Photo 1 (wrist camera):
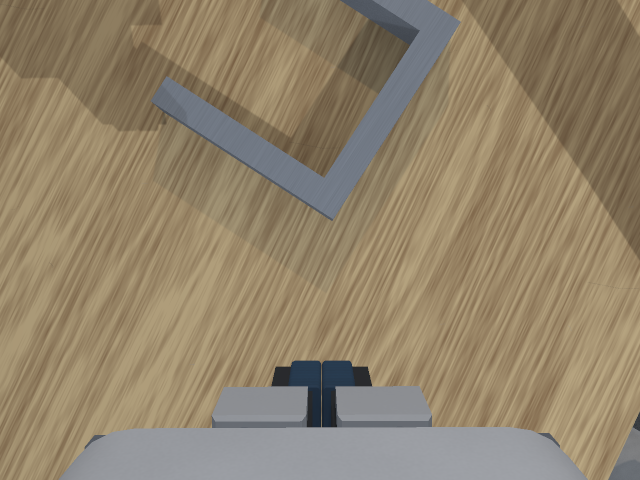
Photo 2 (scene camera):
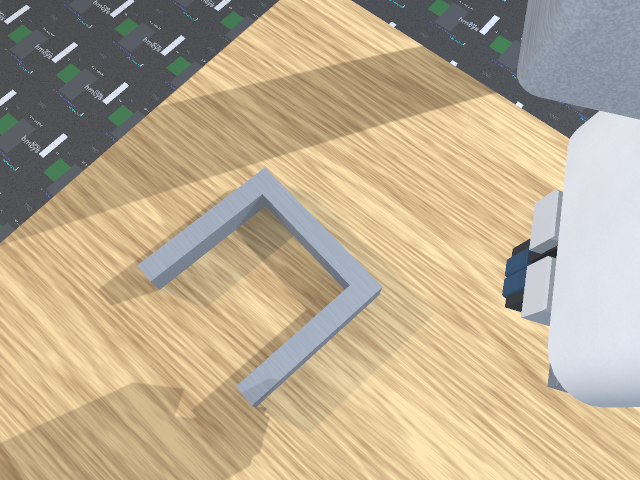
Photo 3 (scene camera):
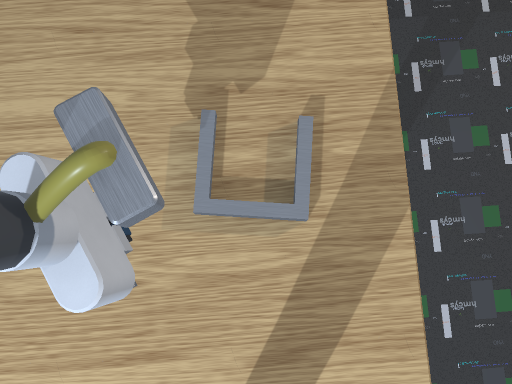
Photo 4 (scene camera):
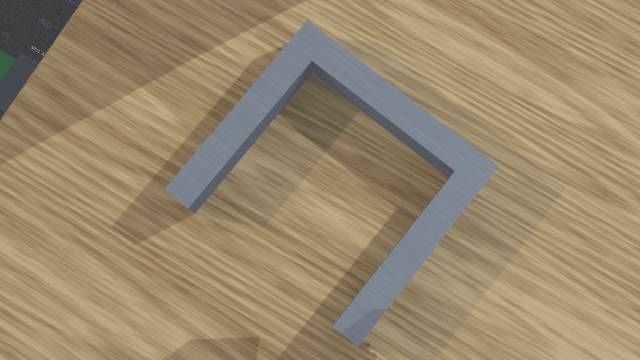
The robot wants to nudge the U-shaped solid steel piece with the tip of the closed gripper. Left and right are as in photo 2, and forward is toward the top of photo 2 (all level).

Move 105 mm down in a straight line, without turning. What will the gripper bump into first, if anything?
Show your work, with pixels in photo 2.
Path of the gripper's tip: (525, 284) to (464, 329)
Height above the table: 96 mm to -9 mm
After 95 mm, a finger hits the table at (483, 333).
Answer: The table
